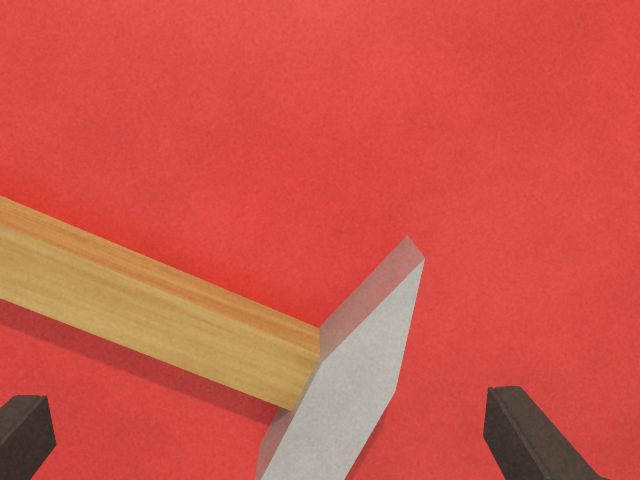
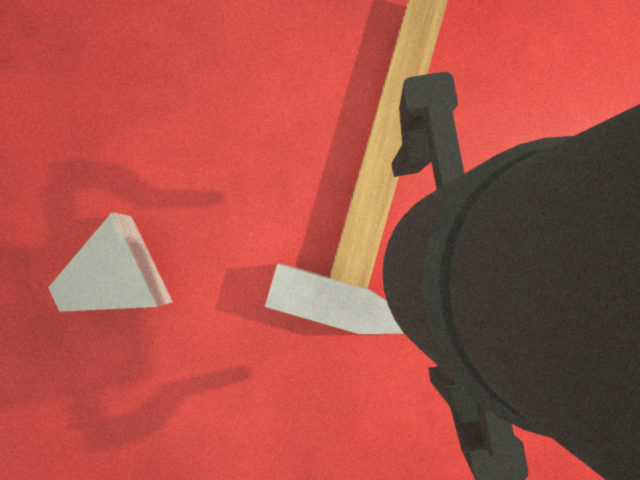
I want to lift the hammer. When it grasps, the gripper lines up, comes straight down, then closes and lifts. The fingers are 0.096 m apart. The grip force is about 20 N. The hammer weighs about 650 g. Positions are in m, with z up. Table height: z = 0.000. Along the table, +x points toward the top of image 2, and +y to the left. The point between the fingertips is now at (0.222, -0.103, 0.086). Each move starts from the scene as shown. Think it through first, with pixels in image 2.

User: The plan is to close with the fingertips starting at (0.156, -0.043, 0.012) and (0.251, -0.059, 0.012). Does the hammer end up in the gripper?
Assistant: Open fingertips: (308, 360) and (329, 224)
Their height above the table: 0.012 m
Way in: clear.
The fingers overlap it by 0.017 m from their tips.
Width at the pads: 0.030 m
Once gripped, the pads press on it about 5° from head-on.
Weight: about 650 g
Center of mass: (342, 283), 0.018 m horizontally from the middle of where it's gripped
The pads can hold that.
Answer: Yes

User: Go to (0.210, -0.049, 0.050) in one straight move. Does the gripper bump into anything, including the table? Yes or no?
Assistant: Path of the gripper's tip: (423, 269) to (315, 287)
Height above the table: 0.086 m to 0.050 m
Nothing is in the way.
Answer: No
